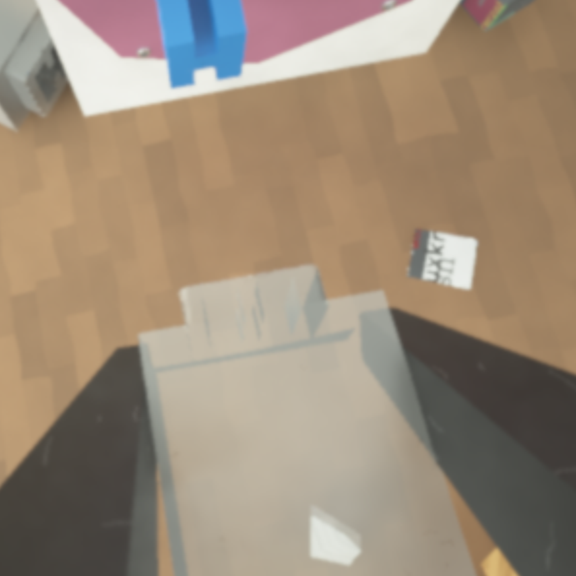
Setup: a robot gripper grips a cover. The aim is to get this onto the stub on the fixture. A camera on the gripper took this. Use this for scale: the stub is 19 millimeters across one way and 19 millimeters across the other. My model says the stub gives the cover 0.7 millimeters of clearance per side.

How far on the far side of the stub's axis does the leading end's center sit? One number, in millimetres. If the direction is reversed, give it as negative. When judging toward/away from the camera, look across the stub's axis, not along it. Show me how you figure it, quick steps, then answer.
Leading end at (245, 299), stub at (206, 62)
Gap along the axis ≈ 59.9 mm
Pushed straight on, it lands at (206, 75)
Its miss has a component of 12.2 px to the far side
Scale that way ≈ 2.13 px/mm
Offset = 12.2 / 2.13 = 5.7 mm
=> 5.7
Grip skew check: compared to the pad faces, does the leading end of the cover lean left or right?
left
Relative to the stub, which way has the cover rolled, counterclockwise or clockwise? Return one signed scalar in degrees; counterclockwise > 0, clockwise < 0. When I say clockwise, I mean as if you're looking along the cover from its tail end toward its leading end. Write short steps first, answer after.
Across its leading end, its midline runs from (183, 310) to (309, 288)
Matched to the stub, that would run from (183, 310) to (309, 288)
So it's rolled about 0°
=> 0
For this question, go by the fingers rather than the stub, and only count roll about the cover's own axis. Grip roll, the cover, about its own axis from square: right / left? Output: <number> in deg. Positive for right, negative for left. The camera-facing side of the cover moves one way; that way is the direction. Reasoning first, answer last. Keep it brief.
Across its leading end, its midline runs from (183, 310) to (309, 288)
Square in the fingers, that would run from (182, 310) to (309, 288)
So it's rolled about 0°
=> 0
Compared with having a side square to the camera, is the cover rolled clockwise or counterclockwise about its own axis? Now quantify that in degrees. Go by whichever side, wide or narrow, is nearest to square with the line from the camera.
clockwise, 6°
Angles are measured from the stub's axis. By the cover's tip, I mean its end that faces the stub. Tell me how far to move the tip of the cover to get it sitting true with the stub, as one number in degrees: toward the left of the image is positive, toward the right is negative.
-3°
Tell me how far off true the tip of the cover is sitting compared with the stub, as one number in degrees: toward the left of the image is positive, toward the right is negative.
3°
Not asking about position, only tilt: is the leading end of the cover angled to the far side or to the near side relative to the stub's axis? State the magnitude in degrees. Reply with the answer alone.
far side, 11°
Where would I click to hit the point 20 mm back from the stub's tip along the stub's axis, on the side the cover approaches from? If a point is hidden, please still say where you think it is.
(218, 136)
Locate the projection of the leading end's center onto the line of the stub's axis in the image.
(246, 295)
